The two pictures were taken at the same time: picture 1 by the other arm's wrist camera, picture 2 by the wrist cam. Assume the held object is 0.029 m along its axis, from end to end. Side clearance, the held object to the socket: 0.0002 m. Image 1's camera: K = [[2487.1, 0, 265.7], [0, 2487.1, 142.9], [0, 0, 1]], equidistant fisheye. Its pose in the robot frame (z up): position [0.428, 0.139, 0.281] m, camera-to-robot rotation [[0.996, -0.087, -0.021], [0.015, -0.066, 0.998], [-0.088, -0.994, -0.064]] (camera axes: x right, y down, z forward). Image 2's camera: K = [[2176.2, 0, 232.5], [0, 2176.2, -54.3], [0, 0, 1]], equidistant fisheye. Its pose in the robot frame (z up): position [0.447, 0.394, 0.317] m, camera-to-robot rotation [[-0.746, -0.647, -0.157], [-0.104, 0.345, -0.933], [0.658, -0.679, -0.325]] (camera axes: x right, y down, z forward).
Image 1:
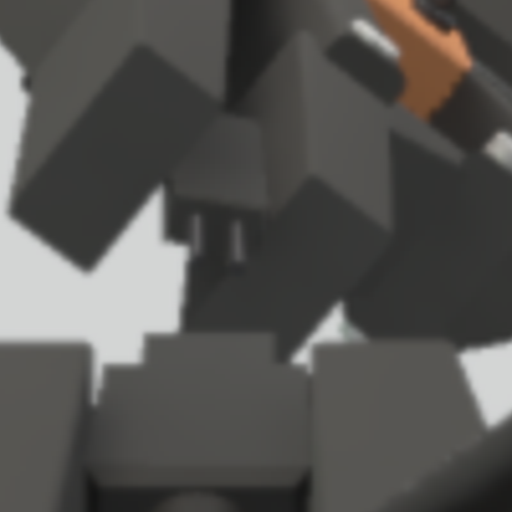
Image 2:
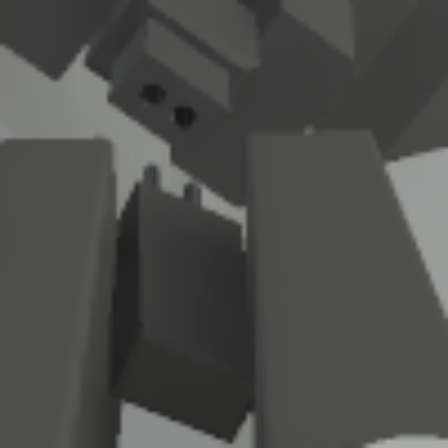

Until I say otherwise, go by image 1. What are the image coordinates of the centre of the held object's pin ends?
[216, 264]
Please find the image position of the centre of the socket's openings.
[209, 371]
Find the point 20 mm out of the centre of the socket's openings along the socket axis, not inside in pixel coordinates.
[217, 264]
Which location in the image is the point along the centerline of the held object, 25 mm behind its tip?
[211, 151]
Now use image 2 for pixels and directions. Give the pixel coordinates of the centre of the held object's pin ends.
[171, 180]
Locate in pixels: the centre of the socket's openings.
[168, 106]
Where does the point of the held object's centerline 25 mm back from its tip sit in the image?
[185, 354]
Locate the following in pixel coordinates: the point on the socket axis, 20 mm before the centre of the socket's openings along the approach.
[161, 212]
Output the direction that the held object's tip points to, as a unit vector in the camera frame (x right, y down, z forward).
[-0.05, -0.22, 0.97]
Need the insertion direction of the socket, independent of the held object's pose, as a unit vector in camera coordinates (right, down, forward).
[-0.01, -0.23, 0.97]
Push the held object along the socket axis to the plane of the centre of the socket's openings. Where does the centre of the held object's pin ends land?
[176, 95]
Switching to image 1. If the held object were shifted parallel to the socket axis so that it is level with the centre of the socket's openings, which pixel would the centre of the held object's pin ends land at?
[209, 354]
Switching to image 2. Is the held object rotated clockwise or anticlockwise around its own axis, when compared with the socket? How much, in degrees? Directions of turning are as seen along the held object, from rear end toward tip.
anticlockwise, 11°
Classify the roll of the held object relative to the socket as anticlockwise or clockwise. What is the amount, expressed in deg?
anticlockwise, 11°
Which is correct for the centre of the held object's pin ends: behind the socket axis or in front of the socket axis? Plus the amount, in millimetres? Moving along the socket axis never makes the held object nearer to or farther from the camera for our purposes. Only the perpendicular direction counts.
in front, 0.8 mm
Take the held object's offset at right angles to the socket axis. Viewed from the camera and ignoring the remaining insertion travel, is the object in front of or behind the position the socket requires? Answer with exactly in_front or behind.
in_front
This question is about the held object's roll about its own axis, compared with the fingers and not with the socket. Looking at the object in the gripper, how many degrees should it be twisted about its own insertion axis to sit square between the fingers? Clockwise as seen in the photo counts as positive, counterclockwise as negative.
-27°
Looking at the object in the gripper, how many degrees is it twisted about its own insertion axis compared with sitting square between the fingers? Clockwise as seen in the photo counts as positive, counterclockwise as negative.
27°
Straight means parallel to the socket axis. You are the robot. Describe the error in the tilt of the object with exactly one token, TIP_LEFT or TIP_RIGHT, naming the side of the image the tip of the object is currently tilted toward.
TIP_LEFT
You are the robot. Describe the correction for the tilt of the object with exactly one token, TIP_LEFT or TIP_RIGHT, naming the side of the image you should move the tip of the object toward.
TIP_RIGHT
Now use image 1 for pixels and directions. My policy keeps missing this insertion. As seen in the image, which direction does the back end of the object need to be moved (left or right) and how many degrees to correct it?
Right, 2 degrees
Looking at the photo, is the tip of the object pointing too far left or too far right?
It's pointing too far right.
